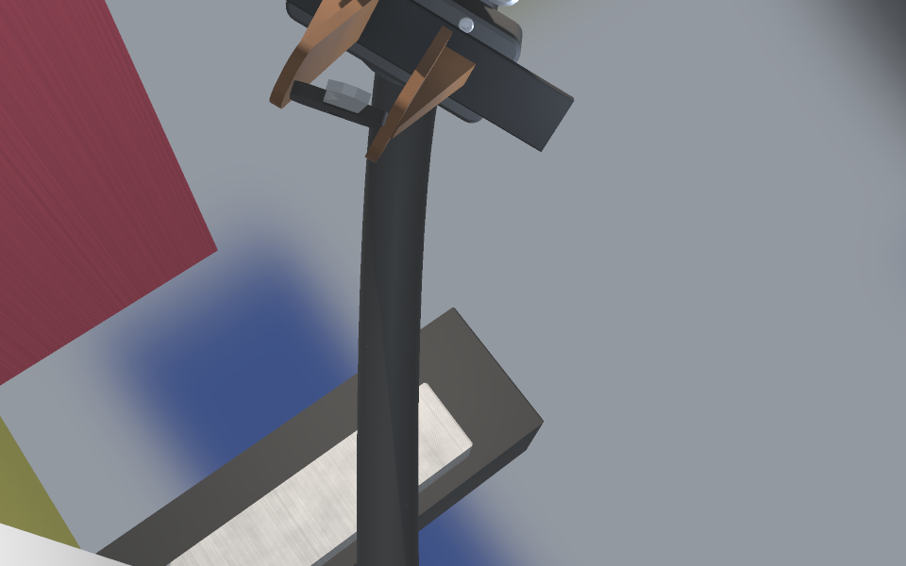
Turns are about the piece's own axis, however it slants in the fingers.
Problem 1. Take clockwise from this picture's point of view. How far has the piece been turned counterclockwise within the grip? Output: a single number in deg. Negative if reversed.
12

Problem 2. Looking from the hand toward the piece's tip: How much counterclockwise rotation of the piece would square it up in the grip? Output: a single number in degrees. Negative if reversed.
12

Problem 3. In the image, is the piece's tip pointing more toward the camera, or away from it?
toward
